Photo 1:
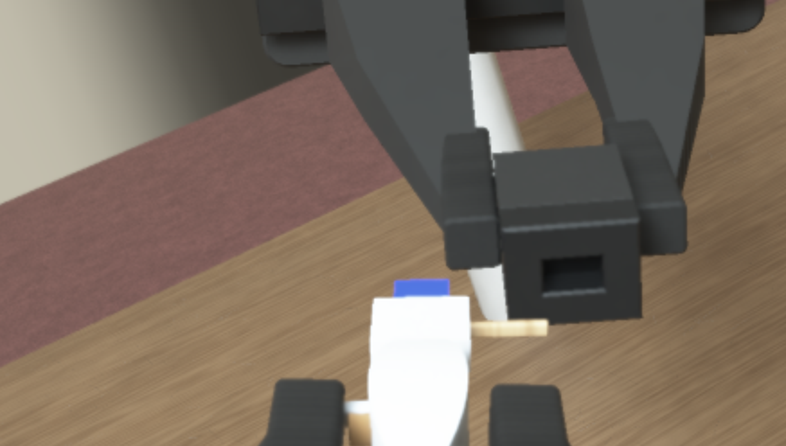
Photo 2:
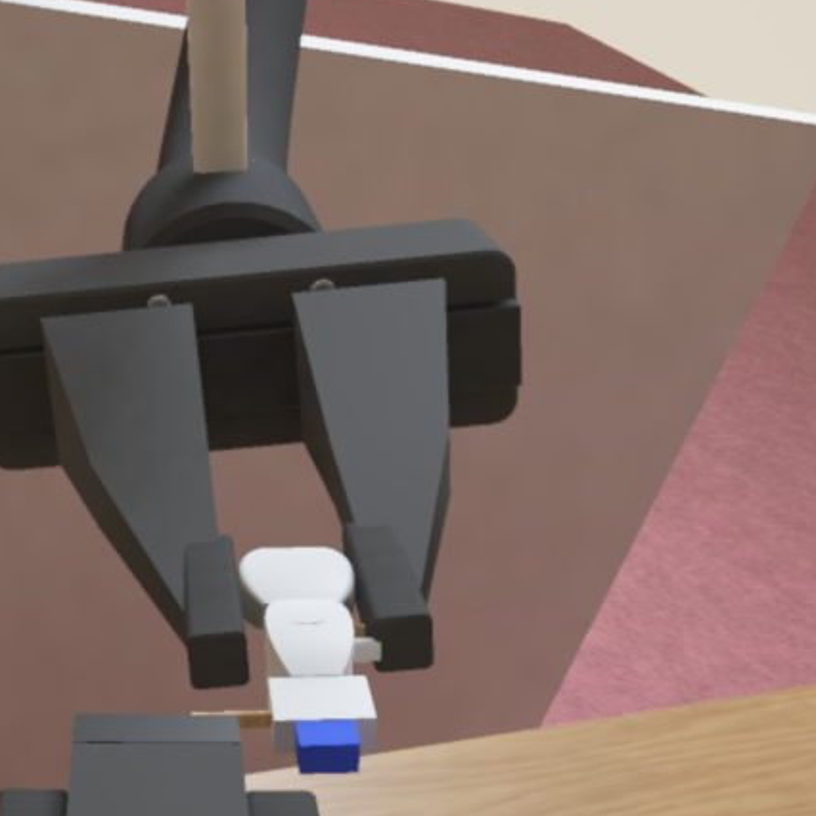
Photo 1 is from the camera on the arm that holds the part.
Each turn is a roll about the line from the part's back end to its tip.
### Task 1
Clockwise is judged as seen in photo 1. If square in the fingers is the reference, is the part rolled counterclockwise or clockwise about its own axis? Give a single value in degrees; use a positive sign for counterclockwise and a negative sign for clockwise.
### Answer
4
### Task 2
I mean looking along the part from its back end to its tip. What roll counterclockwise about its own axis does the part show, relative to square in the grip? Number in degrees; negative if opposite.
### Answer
4
